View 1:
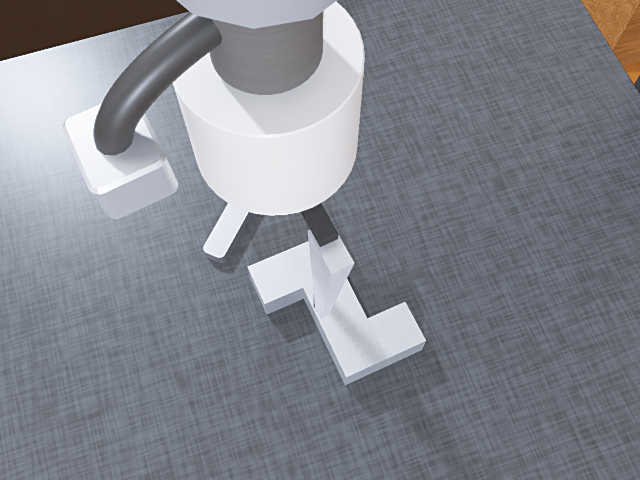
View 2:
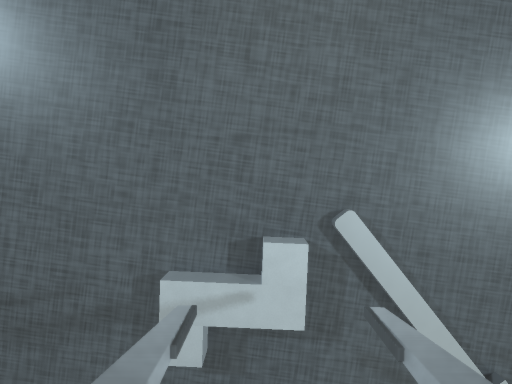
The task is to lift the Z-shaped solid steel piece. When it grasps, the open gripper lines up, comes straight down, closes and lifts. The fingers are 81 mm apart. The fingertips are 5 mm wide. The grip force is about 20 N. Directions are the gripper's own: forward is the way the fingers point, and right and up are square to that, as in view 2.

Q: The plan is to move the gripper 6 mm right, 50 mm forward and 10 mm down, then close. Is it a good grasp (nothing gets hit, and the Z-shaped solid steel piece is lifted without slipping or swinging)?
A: No.

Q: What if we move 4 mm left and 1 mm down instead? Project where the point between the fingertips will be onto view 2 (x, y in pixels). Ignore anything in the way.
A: (272, 313)

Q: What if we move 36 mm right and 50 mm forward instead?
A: (332, 279)

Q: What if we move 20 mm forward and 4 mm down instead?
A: (277, 303)

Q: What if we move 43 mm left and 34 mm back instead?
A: (173, 346)
